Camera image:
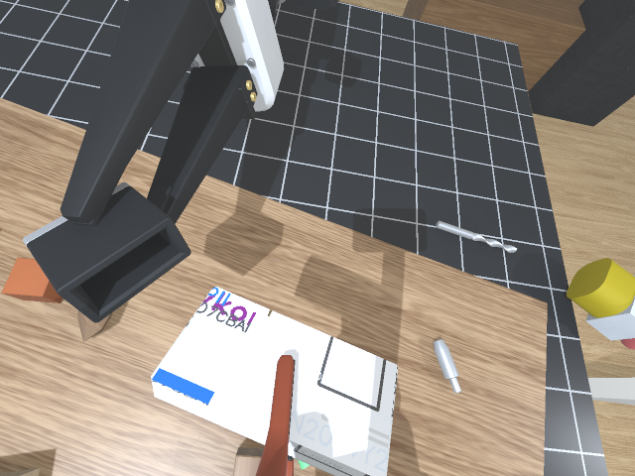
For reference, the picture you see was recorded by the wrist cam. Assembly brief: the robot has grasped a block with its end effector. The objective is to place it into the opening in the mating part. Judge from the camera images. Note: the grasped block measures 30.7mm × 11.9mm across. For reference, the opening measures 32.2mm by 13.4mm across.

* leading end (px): (184, 336)
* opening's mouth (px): (134, 270)
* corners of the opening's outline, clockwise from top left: (74, 290), (166, 229), (181, 253), (100, 312)
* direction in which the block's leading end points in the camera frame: [-0.92, -0.39, 0.01]
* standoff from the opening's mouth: 35.6 mm
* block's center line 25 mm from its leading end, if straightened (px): (239, 395)
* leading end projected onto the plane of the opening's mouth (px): (128, 274)
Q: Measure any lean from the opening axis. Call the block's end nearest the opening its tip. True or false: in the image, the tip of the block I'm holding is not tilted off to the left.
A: False
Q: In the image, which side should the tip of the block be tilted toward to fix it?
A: Right
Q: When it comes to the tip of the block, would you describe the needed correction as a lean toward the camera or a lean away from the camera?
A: Away
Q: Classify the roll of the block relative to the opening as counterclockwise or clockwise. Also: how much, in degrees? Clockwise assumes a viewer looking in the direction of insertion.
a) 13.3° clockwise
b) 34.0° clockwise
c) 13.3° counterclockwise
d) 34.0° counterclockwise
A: a
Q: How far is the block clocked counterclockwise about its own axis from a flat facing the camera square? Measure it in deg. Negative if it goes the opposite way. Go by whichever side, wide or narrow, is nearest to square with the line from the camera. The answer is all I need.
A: -23.4
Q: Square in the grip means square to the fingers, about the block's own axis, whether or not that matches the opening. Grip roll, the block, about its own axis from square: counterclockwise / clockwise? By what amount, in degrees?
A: 0.3° clockwise
